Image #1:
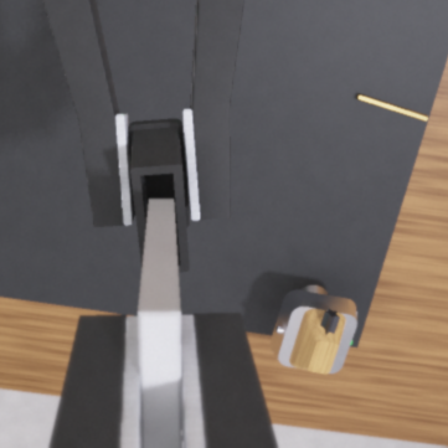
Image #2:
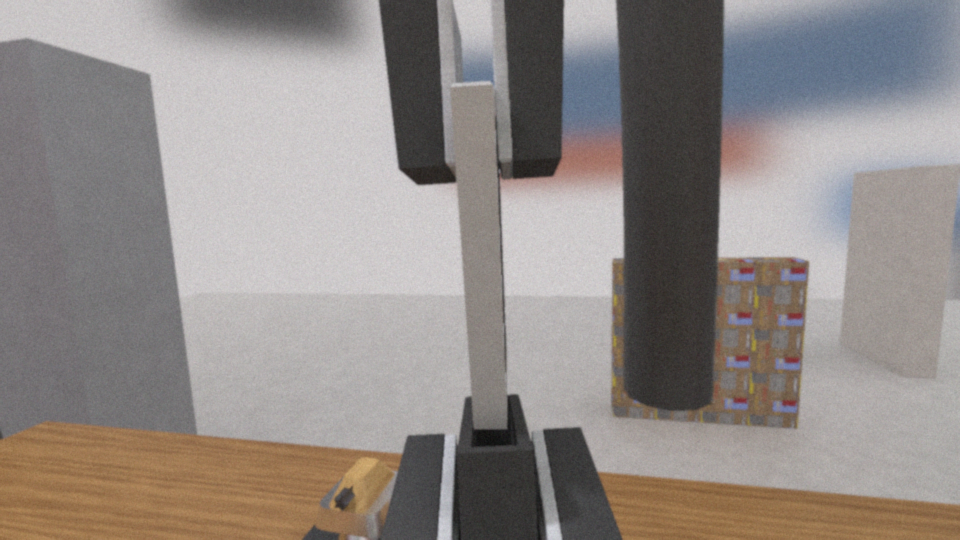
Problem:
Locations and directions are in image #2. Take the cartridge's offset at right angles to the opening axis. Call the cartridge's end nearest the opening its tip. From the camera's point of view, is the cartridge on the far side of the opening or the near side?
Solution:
The far side

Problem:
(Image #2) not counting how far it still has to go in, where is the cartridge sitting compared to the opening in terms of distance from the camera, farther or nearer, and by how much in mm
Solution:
farther, 5.8 mm

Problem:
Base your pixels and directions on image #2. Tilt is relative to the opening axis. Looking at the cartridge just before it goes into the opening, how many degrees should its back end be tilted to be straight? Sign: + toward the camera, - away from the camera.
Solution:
-18°

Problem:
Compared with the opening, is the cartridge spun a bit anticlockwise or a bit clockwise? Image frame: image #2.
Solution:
clockwise

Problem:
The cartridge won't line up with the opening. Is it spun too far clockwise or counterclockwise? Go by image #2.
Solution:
It's spun 4° too far clockwise.
